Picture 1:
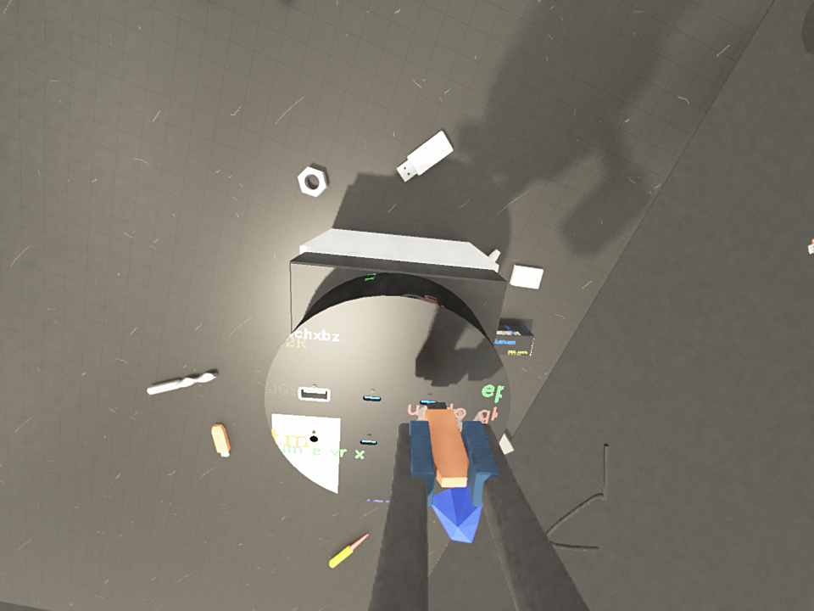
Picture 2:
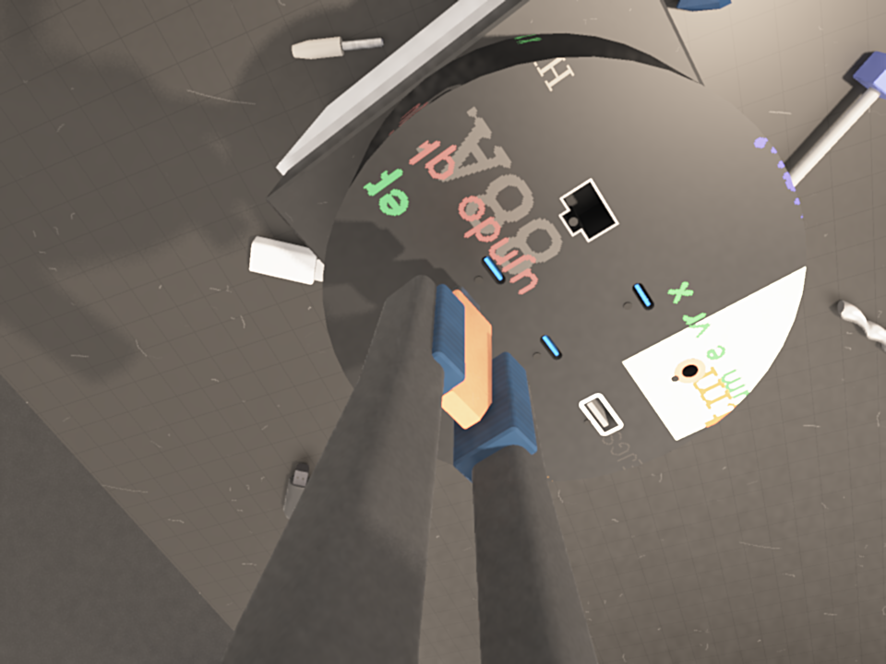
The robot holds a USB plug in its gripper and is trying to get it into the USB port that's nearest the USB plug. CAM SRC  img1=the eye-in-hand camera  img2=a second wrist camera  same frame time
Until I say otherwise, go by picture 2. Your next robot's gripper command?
Tilt the USB plug's rear end 2° right, pivoting on its tip. Twist it 4° clockwise, as seen from its rear end. Shift the USB plug 6.5 mm right and 1.9 mm towards the camera. Then push it straight in.
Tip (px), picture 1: (436, 404)
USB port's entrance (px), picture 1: (428, 402)
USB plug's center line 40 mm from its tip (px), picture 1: (453, 481)
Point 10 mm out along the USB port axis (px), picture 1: (430, 417)
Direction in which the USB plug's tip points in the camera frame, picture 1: [-0.05, -0.32, 0.95]
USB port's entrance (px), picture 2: (493, 270)
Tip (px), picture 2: (466, 298)
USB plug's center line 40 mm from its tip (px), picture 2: (458, 408)
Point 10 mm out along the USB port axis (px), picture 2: (495, 290)
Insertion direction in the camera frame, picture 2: [0.03, -0.52, 0.85]
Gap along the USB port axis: 9.6 mm
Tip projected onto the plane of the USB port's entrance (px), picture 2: (466, 279)
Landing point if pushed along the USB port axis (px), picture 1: (434, 391)

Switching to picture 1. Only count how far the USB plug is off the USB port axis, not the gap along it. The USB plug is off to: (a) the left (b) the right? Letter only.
b

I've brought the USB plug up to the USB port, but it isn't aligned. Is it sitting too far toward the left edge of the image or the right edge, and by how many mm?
The right edge, 3.3 mm
